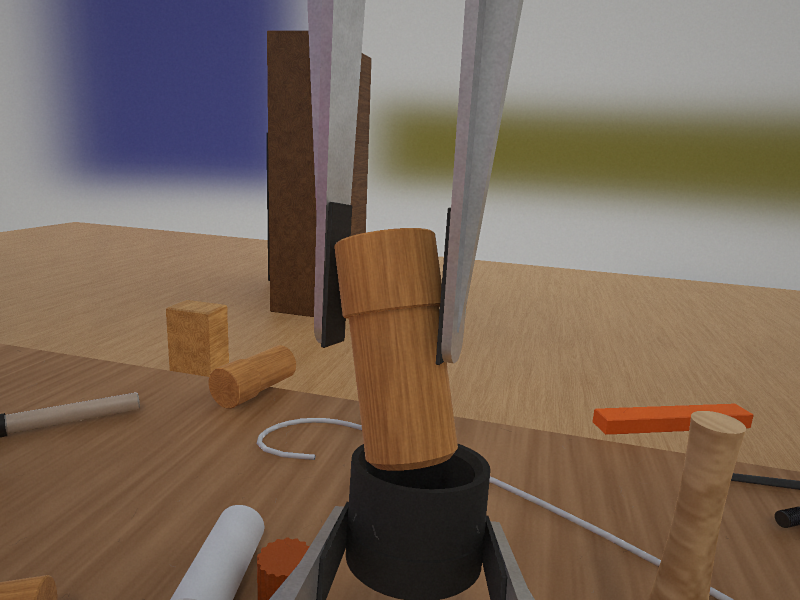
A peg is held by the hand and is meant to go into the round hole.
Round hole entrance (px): (420, 460)
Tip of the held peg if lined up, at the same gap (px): (421, 451)
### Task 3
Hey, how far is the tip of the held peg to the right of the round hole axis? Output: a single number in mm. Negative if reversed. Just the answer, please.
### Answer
-2.1
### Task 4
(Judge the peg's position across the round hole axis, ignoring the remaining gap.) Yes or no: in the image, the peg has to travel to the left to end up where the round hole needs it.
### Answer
No
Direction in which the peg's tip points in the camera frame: [0.13, 0.99, -0.06]
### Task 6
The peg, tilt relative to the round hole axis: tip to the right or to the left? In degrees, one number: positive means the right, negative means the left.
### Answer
+12
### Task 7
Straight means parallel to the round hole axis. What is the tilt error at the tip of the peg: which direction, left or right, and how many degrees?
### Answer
Right, 12°
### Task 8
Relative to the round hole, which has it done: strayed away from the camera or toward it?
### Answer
toward
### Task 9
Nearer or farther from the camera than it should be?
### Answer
nearer
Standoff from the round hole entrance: 2.8 mm
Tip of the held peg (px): (412, 460)
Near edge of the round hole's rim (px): (419, 484)
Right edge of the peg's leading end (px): (451, 455)
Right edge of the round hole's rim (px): (475, 465)
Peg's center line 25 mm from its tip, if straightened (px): (419, 366)
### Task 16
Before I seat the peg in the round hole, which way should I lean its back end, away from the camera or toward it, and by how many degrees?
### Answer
Toward the camera, by 10 degrees.
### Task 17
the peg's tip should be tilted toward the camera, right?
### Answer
no
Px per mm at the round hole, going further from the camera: 1.5
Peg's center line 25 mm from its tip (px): (400, 364)
